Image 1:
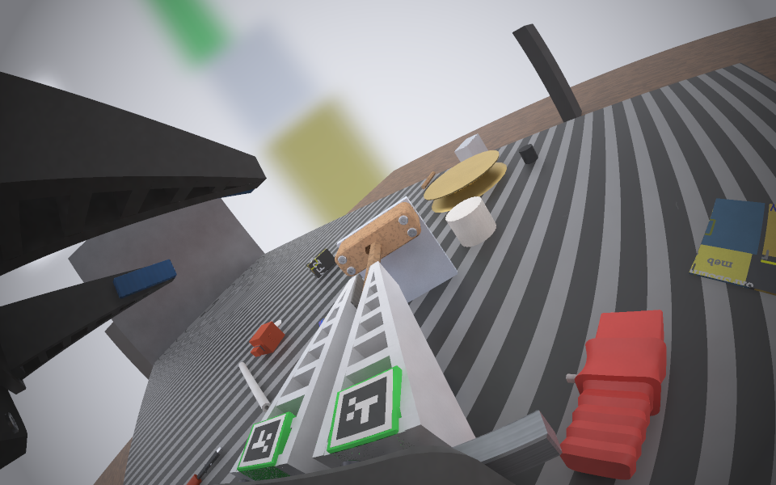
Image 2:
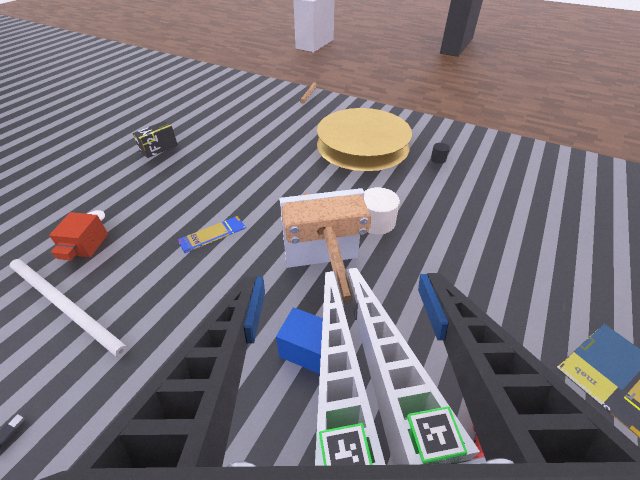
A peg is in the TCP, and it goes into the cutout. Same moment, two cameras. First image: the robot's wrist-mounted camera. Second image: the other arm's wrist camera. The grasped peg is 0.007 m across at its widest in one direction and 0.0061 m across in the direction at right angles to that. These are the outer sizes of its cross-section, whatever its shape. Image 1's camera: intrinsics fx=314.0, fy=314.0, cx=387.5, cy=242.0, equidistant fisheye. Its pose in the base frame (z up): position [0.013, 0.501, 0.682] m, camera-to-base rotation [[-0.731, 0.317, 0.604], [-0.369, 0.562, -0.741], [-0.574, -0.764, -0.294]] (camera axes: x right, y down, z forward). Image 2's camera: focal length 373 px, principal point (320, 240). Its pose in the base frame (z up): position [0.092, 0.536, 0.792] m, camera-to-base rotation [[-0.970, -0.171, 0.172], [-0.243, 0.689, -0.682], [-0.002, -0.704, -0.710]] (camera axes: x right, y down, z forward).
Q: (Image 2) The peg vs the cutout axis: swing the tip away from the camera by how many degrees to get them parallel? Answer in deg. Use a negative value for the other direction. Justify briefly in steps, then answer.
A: If it were straight, the peg would be seen about 45° from end-on
It's seen about 46° from end-on
Its back end leans 46 - 45 = 1° away from the camera, so its tip points towards the camera
Answer: +1

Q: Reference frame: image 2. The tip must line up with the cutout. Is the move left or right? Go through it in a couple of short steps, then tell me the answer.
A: Tip at (328, 230), cutout at (322, 230)
Gap along the axis ≈ 0.3 mm
Pushed straight in, it lands at (328, 230)
Its miss has a component of 6.3 px right
Scale that way ≈ 1.6 px/mm
Offset = 6.3 / 1.6 = 3.9 mm
Answer: Left
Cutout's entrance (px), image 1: (370, 250)
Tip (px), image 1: (376, 246)
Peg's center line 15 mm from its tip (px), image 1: (374, 258)
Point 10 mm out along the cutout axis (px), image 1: (369, 257)
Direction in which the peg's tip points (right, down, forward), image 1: [0.03, -0.41, 0.91]
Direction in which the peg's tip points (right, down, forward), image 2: [-0.17, -0.72, 0.67]
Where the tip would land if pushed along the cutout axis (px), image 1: (376, 246)

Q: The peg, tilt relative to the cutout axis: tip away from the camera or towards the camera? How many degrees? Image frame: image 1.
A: Towards, 2°
